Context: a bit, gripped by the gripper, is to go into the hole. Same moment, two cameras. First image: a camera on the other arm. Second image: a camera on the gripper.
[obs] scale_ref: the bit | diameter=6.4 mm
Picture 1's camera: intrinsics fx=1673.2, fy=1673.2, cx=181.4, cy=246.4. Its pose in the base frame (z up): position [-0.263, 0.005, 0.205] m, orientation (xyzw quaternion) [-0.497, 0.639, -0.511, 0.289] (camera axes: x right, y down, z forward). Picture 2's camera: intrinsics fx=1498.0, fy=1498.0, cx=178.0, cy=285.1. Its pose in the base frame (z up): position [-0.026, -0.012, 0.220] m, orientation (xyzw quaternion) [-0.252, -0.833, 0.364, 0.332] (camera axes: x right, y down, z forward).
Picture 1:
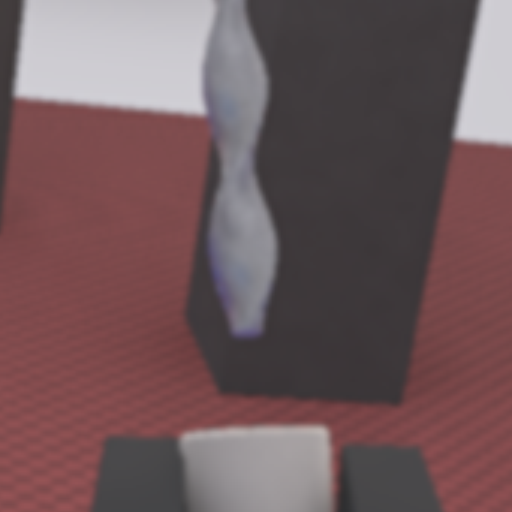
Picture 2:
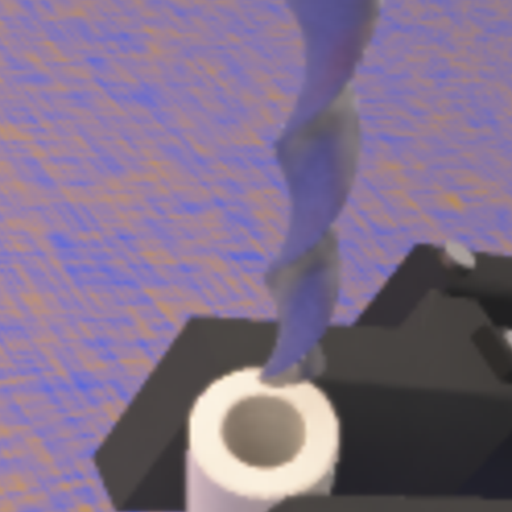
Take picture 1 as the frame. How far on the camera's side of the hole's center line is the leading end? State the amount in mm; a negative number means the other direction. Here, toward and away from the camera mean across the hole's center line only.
2.0
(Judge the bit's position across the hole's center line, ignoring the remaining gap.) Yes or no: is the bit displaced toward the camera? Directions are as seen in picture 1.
Yes
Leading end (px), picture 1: x=247, y=332
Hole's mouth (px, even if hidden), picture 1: x=253, y=432
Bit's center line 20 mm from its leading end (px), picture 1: x=236, y=127
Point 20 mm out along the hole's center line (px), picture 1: x=242, y=225
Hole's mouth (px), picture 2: x=264, y=429
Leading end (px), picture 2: x=290, y=372
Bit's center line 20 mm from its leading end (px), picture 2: x=306, y=233
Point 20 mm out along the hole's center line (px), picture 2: x=275, y=306
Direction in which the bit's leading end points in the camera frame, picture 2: [0.00, 0.59, 0.81]
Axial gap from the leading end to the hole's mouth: 9.3 mm
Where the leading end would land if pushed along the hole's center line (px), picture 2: x=284, y=425
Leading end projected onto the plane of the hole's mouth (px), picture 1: x=252, y=431
